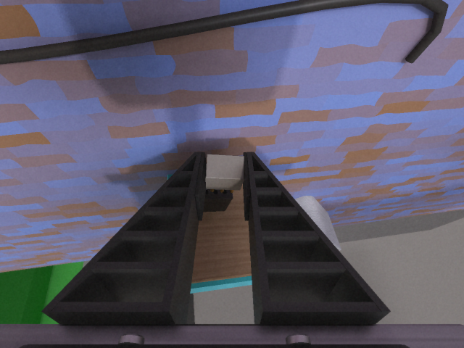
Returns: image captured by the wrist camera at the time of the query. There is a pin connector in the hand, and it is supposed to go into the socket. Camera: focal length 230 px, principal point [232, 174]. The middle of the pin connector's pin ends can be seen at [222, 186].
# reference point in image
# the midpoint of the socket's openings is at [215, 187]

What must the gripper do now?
Swing the pin connector's rear end 6° right and 12° away from the camera, pivoting on its tip. Turn it 7° counterclockwise, as seen from its rear end. Shift the pin connector 3 mm left and 1 mm away from the camera. Then slide it straight in.
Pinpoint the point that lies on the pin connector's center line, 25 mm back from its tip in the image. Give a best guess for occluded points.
[225, 166]
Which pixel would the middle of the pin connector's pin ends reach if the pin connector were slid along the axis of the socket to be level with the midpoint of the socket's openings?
[219, 191]
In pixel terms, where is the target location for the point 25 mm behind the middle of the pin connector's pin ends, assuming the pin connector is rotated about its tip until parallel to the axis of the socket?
[235, 159]
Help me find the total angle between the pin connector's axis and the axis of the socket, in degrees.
13°
